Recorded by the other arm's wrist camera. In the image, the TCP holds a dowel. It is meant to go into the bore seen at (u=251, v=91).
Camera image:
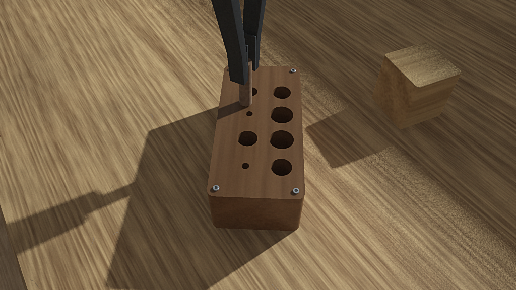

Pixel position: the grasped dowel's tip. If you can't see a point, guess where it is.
(245, 101)

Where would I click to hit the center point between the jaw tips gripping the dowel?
(244, 73)

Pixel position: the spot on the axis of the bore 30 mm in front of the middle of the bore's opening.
(250, 59)

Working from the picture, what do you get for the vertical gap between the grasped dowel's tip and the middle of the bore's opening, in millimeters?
1.2

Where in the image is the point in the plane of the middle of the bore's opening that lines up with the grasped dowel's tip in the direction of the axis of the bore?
(245, 103)

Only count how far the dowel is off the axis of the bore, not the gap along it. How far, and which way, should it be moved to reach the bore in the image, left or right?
3.9 mm right

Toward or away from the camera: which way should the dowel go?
Away from the camera
